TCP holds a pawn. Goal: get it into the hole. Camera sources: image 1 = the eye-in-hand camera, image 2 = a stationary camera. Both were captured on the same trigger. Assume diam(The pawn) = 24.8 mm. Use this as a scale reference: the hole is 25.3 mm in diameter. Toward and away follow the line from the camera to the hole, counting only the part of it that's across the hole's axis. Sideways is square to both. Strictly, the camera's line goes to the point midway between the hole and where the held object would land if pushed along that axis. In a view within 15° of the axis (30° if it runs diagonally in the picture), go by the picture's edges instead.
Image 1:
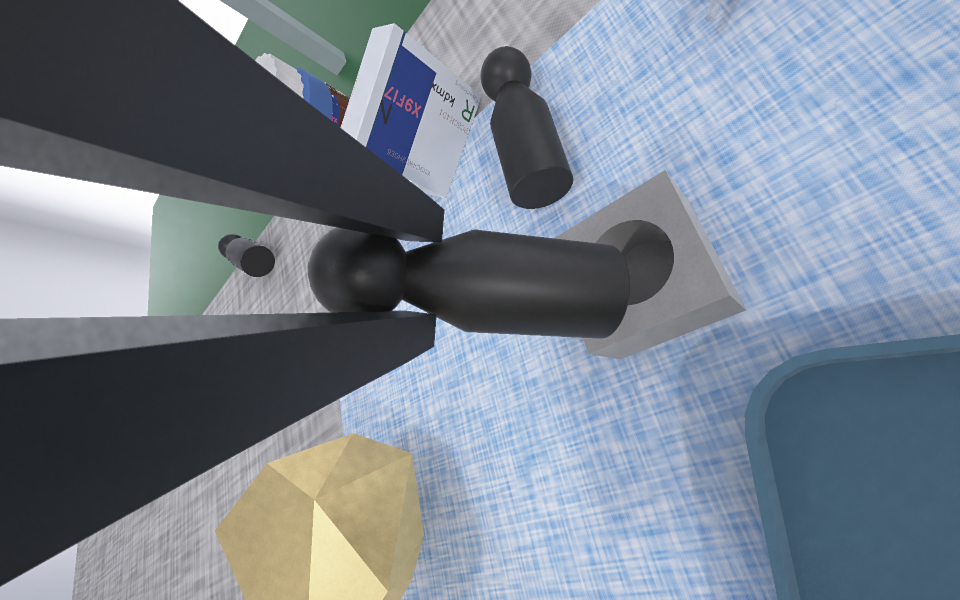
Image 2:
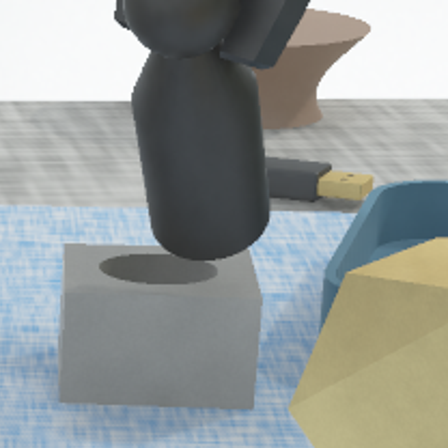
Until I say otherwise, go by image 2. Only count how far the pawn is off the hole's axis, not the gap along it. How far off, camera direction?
5 mm too close to the camera.

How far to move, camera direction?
5 mm away from the camera.

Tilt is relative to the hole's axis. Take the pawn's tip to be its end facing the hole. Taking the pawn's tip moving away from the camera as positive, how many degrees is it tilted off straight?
34°

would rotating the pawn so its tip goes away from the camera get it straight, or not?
no

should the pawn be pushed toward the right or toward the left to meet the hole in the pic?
toward the left

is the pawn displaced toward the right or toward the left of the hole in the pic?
toward the right

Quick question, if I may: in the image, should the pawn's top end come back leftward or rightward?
It should come back 8° rightward.
